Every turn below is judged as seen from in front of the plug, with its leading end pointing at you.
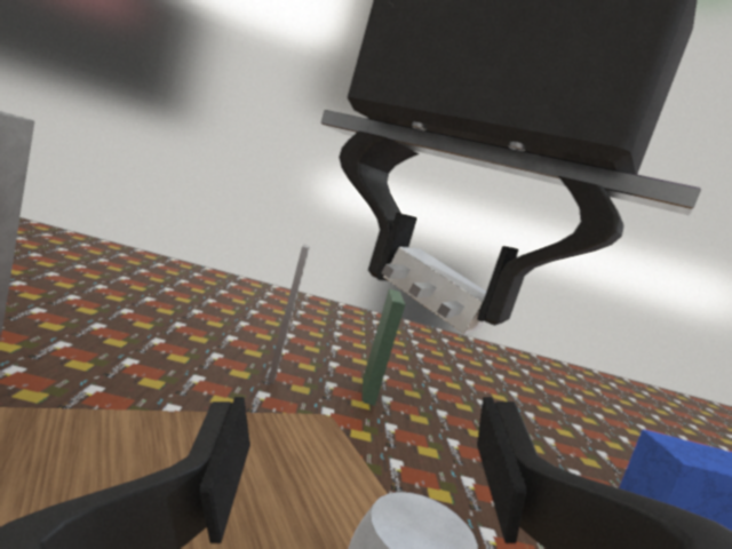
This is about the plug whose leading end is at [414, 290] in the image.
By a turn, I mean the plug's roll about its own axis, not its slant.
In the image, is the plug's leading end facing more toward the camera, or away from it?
toward
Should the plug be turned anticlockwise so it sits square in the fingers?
yes
